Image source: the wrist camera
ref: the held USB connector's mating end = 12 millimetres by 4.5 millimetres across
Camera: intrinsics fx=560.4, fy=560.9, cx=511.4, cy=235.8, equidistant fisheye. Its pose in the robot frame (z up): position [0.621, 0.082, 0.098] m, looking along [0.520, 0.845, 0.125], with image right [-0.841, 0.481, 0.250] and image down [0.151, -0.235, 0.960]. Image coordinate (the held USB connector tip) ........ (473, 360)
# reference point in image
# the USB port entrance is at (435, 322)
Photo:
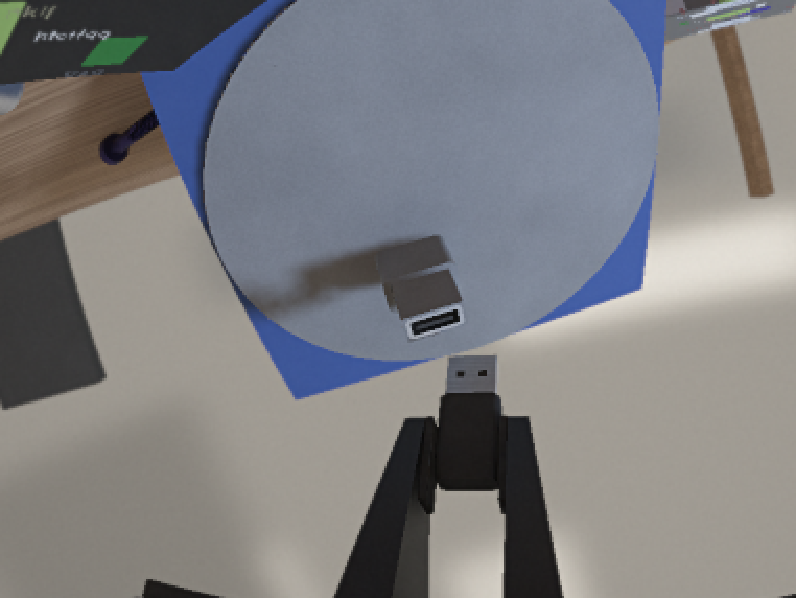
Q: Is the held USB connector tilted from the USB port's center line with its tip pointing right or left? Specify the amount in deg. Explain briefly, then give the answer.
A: Tip at (473, 360)
30 mm back along its center line: (467, 469)
If it were straight, that would be at (516, 458)
The difference has a component of 49.5 px left
At about 4.59 px/mm, that's 49.5 / 4.59 = 10.8 mm
Its back end leans asin(10.8 / 30) = 21° that way, so its tip points right
=> 21° right
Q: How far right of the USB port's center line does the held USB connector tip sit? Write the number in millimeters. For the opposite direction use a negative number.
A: 5.2
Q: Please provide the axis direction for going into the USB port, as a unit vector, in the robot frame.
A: [0.60, 0.59, -0.54]
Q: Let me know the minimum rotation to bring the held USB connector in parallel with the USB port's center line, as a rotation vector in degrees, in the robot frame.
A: [-6, -10, -18]
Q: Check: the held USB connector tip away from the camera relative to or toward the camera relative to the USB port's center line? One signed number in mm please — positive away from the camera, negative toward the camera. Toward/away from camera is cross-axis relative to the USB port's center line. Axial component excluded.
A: 9.2
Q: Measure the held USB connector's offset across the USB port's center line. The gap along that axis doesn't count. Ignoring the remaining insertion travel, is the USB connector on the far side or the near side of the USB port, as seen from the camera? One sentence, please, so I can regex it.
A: It is on the far side.
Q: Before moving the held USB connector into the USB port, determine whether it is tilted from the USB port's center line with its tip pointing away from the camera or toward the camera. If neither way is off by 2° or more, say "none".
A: none
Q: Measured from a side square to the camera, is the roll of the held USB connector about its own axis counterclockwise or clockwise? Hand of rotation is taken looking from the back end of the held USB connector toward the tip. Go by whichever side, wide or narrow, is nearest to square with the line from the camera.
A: counterclockwise
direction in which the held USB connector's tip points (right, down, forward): [0.00, -0.66, 0.75]
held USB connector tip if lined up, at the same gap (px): (444, 346)
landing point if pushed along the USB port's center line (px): (463, 337)
